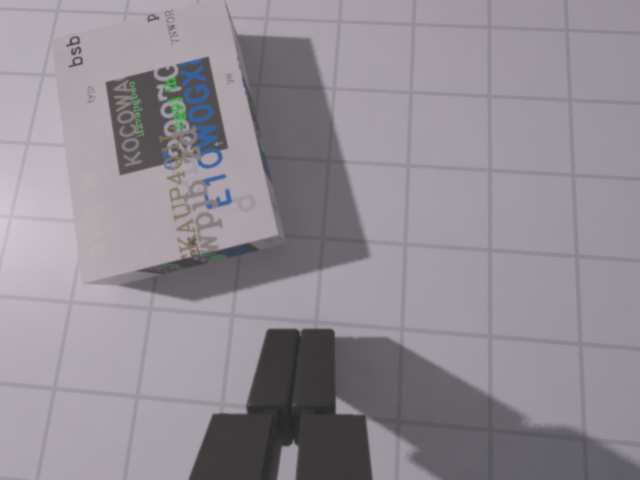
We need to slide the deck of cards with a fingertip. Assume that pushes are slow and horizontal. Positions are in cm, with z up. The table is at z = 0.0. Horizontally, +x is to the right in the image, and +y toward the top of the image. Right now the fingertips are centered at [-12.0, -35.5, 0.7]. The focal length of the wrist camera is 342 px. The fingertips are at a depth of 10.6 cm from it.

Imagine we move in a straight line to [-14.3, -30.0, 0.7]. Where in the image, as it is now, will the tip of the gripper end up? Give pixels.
[237, 179]

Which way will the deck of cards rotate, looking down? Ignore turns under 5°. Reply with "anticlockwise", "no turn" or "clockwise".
anticlockwise

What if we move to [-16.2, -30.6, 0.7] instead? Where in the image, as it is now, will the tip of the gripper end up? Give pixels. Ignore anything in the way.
[180, 196]
